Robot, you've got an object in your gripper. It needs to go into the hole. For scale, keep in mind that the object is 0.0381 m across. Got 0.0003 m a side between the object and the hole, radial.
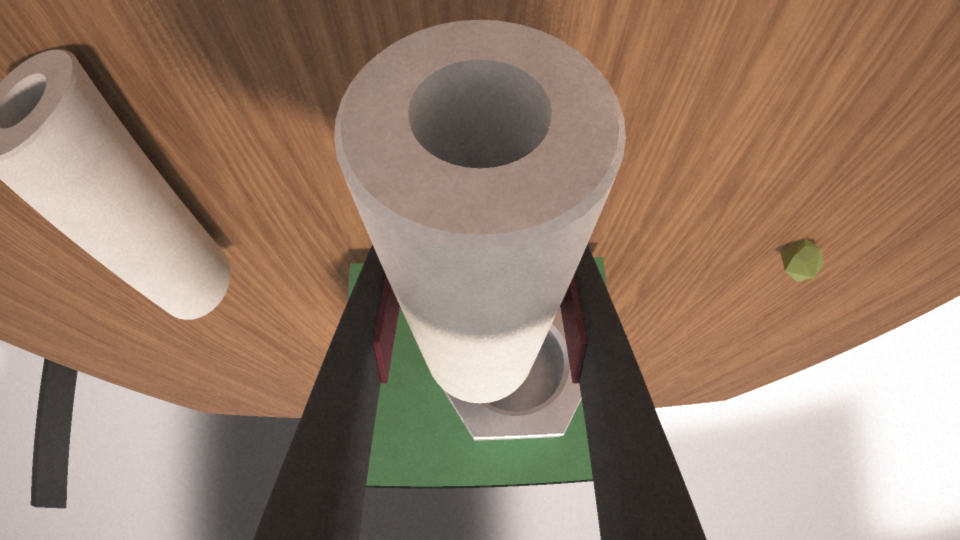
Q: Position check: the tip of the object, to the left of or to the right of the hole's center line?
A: Left
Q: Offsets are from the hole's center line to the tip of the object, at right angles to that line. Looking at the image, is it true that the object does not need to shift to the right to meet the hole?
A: No
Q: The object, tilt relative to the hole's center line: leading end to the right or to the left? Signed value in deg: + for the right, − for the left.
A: 0
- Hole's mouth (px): x=515, y=361
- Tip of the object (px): x=480, y=349
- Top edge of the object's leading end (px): x=480, y=298
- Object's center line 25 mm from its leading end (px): x=480, y=330
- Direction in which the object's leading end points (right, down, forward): [0.00, 0.38, 0.92]
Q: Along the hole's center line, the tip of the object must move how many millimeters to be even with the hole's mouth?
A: Hard to tell when looking along the axis: roughly 3 to 24 mm. A look from the side would settle it.
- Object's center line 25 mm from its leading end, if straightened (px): x=480, y=330
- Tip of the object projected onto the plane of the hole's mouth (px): x=480, y=361
